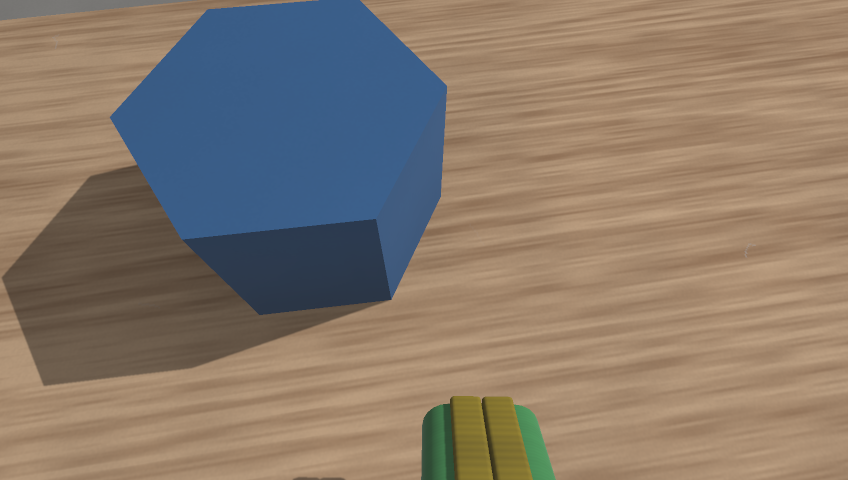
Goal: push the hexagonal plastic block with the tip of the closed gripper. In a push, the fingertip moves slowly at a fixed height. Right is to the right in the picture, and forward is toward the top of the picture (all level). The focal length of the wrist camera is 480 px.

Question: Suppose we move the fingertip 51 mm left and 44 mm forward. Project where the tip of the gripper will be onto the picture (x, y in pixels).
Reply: (246, 238)

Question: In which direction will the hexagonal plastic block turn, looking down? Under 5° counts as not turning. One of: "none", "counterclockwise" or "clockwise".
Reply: clockwise

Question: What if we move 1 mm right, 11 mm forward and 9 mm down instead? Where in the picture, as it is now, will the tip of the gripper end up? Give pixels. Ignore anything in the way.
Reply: (474, 397)

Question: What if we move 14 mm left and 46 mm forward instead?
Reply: (406, 233)

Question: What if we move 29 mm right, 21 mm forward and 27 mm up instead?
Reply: (675, 293)
